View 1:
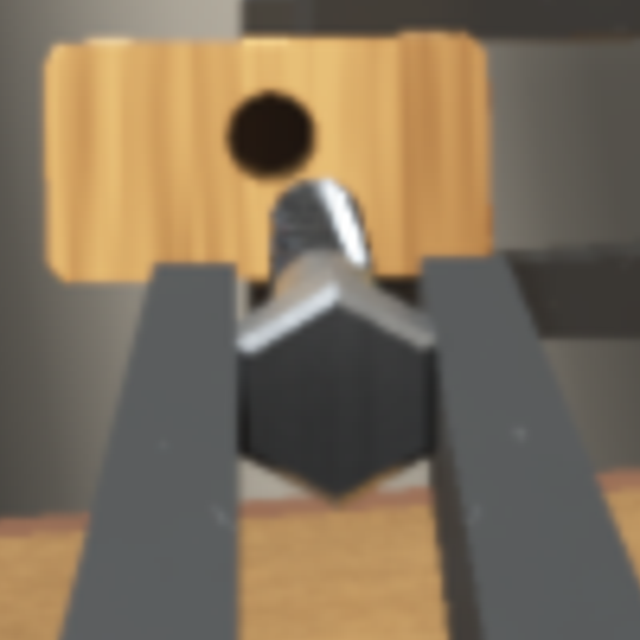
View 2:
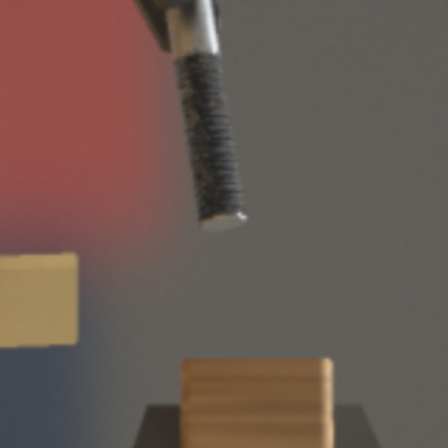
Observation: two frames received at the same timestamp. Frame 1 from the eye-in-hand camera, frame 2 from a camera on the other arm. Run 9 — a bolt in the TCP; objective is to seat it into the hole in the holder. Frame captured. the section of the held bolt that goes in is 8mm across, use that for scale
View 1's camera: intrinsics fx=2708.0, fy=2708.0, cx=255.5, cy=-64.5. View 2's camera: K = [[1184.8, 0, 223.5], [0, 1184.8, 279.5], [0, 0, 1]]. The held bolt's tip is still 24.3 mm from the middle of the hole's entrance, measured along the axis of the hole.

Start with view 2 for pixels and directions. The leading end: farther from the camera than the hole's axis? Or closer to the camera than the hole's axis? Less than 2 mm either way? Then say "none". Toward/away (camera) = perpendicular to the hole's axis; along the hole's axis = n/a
Closer
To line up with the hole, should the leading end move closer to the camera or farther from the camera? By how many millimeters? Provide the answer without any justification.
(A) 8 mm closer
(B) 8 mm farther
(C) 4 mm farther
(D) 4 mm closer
C
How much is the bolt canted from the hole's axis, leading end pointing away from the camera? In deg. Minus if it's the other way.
0
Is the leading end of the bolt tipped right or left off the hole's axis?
Right
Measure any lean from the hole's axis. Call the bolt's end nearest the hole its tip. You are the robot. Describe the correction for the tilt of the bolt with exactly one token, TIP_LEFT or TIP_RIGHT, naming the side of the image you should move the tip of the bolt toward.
TIP_LEFT
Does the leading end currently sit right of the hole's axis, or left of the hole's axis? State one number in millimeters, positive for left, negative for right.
7
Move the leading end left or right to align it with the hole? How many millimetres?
Right, 7 mm
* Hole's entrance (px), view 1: (271, 136)
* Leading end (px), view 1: (315, 223)
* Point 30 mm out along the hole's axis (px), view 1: (271, 142)
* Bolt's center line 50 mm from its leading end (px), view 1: (335, 382)
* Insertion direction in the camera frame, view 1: [0.00, 0.06, 1.00]
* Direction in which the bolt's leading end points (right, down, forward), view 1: [0.00, -0.10, 1.00]
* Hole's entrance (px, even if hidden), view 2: (266, 377)
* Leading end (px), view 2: (223, 224)
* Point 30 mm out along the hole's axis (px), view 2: (264, 196)
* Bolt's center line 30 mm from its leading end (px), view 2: (195, 51)
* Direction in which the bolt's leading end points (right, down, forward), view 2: [0.15, 0.96, -0.22]
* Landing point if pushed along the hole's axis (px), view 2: (223, 374)
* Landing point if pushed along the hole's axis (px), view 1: (311, 210)
